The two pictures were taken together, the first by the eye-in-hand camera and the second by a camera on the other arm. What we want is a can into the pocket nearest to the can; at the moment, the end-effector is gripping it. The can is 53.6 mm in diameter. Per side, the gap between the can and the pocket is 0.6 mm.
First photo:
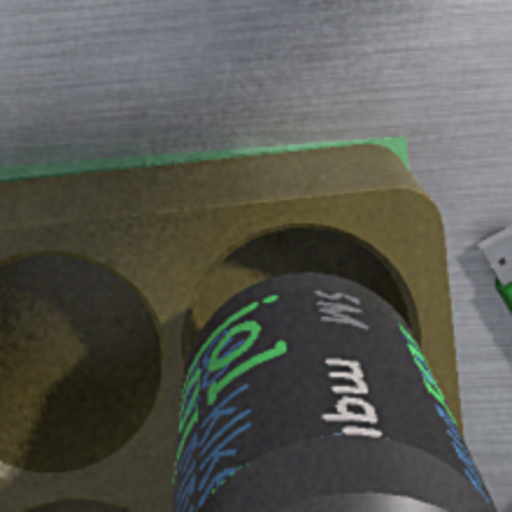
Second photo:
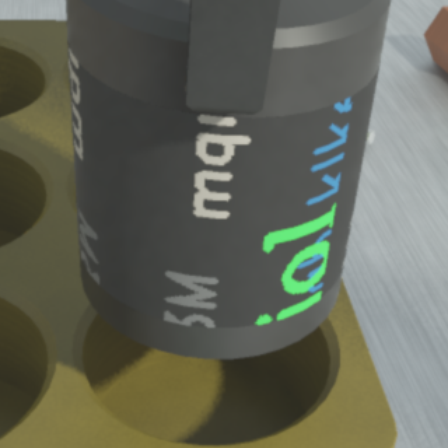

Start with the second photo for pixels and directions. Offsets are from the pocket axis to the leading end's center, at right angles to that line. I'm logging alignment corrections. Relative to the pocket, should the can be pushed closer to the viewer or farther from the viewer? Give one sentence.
It should be pushed closer to the viewer.
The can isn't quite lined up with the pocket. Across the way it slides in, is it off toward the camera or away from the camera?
away
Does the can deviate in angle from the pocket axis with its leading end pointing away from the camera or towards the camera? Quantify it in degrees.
0 degrees
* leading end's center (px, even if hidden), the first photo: (303, 388)
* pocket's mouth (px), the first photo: (301, 341)
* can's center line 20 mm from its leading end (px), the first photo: (315, 452)
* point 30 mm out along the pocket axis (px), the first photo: (317, 423)
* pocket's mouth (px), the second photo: (208, 343)
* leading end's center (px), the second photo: (211, 275)
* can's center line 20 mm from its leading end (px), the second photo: (216, 197)
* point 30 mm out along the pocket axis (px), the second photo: (215, 235)
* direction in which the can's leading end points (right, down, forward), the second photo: [-0.10, 0.76, 0.65]
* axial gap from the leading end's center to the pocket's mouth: 18 mm
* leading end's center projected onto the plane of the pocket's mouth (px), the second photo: (207, 339)
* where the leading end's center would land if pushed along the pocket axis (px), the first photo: (295, 342)
